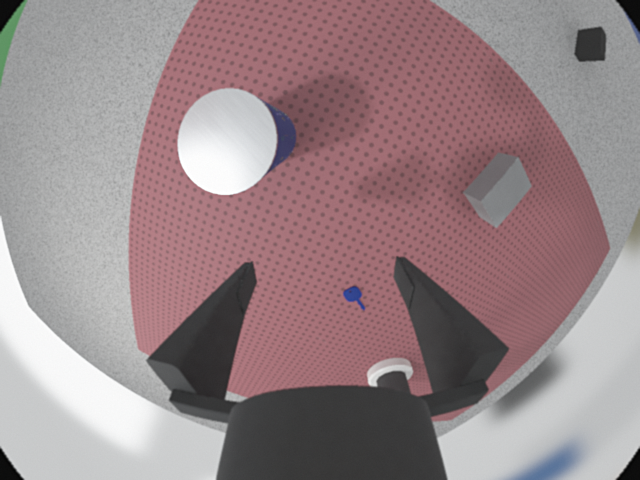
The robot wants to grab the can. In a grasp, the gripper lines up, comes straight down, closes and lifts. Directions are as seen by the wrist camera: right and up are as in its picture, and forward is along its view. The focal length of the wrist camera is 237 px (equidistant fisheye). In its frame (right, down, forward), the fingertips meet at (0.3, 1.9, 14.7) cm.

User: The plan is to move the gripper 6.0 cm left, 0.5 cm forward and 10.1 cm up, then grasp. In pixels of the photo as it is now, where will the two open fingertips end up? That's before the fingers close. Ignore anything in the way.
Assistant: (189, 135) and (302, 119)

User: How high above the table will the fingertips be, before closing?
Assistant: 8.8 cm

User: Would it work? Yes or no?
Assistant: Yes

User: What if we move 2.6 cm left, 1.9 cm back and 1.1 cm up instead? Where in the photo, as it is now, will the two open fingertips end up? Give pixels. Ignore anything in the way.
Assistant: (206, 255) and (360, 251)

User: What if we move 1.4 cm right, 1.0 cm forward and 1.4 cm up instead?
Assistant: (279, 248) and (409, 243)

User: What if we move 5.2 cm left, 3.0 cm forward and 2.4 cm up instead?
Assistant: (205, 235) and (314, 230)

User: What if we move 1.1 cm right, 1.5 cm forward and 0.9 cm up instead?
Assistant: (275, 257) and (402, 252)
